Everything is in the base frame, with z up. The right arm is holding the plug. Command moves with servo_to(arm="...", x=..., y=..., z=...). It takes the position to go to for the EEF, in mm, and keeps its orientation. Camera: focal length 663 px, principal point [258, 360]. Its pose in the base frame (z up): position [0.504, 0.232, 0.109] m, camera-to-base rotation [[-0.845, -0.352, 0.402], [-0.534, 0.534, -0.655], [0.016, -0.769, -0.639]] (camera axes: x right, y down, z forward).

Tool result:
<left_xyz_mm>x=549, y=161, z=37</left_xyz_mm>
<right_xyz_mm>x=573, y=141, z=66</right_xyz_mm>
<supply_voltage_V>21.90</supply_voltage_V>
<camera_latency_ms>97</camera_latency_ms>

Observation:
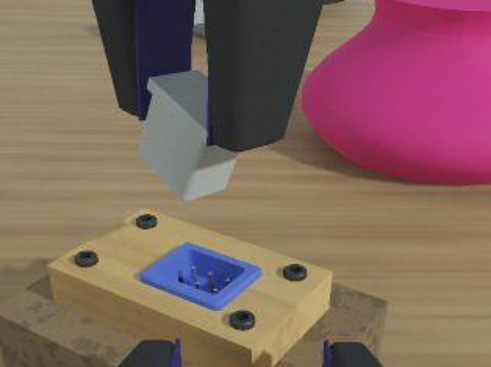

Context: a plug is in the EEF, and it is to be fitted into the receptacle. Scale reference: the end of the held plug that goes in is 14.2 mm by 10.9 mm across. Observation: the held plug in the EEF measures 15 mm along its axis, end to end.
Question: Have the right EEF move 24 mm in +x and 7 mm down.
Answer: servo_to(arm="right", x=597, y=141, z=59)
